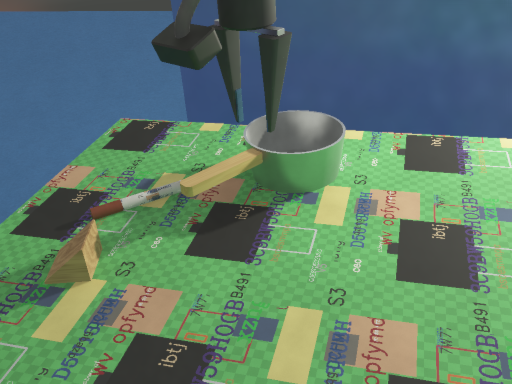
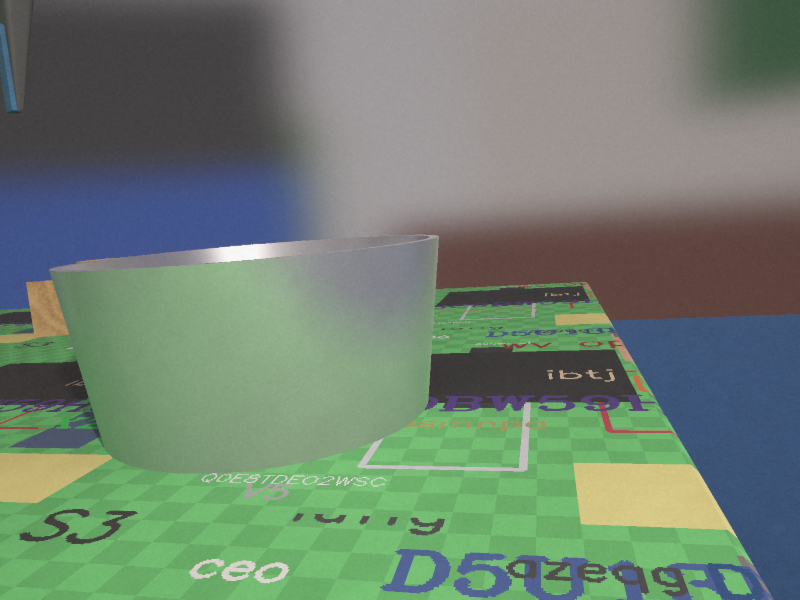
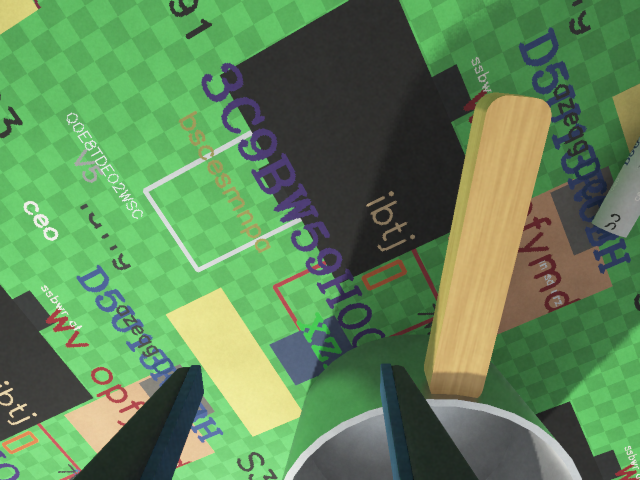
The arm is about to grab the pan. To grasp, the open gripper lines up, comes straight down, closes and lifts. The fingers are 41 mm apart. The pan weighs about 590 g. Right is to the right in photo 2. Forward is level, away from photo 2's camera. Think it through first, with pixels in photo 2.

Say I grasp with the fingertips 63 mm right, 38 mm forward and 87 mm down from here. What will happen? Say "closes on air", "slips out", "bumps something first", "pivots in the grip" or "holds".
Open fingertips: (118, 286) and (191, 276)
Their height above the table: 48 mm
Way in: clear.
The fingers overlap it by 12 mm from their tips.
Width at the pads: 22 mm
Once gripped, the pads press on it about 10° from head-on.
Weight: about 590 g
Center of mass: (257, 347), 103 mm horizontally from the middle of where it's gripped
That's more twist than the pads can resist.
Answer: pivots in the grip
